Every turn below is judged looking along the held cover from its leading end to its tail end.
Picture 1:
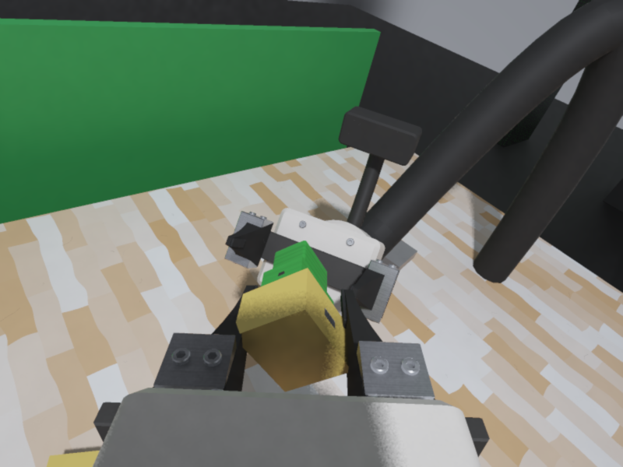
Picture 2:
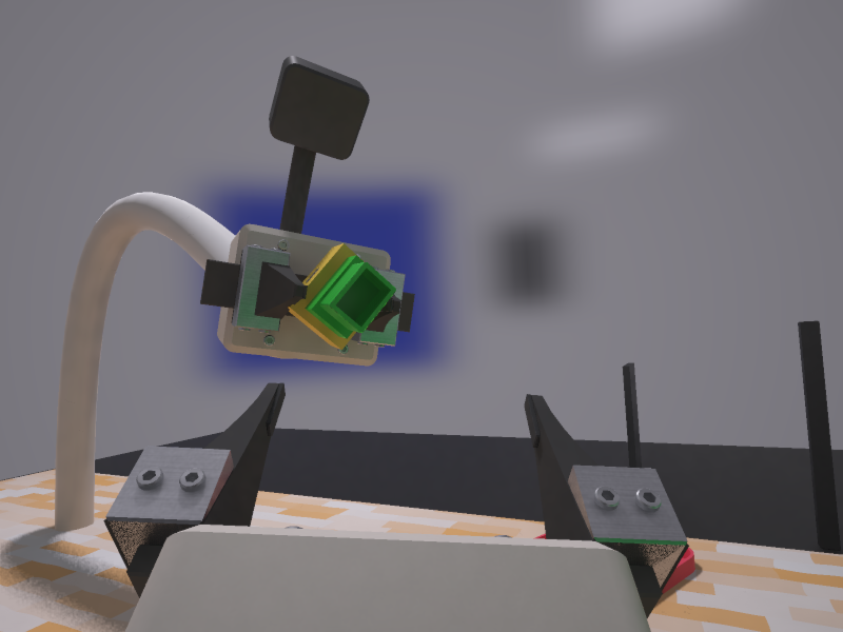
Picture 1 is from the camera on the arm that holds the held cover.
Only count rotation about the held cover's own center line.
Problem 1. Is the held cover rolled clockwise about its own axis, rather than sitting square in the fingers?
Yes
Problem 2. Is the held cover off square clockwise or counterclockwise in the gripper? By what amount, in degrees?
Clockwise, 32 degrees
